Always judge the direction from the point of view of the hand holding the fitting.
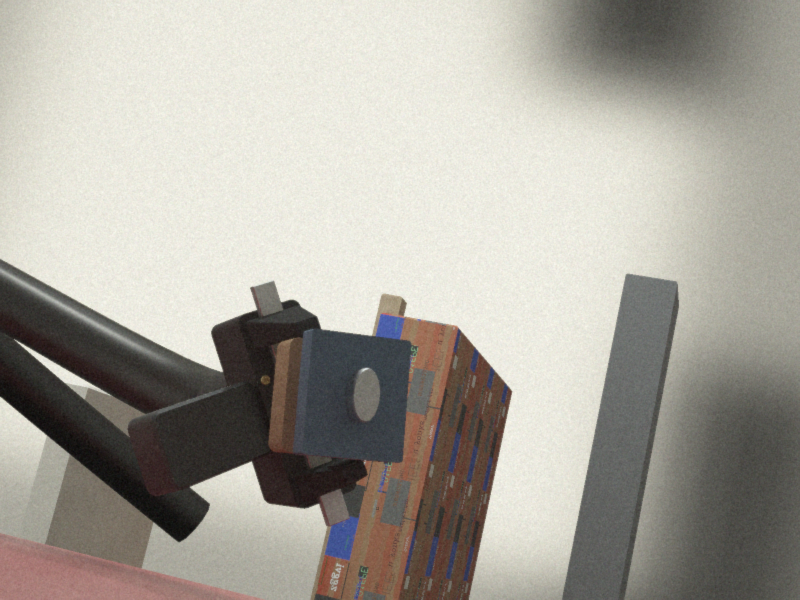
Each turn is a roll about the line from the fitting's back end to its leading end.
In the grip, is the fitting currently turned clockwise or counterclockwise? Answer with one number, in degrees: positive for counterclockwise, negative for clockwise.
+24
